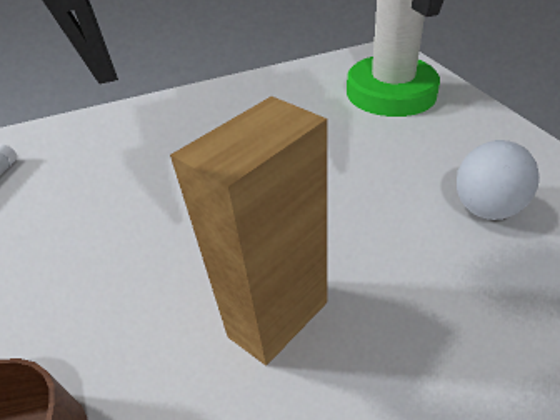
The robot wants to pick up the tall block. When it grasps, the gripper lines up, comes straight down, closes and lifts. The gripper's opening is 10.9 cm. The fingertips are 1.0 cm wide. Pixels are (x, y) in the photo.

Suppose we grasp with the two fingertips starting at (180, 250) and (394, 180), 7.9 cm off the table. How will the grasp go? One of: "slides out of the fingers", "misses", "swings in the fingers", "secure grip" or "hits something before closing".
secure grip
